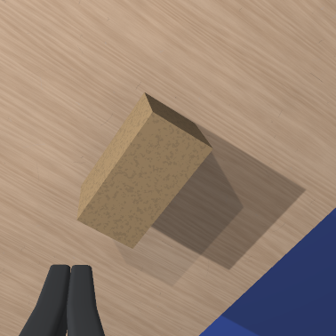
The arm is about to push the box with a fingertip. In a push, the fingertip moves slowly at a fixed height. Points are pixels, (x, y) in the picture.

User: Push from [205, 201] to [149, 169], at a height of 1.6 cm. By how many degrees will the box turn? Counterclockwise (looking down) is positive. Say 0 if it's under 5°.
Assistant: 0

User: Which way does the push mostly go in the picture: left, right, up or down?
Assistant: left
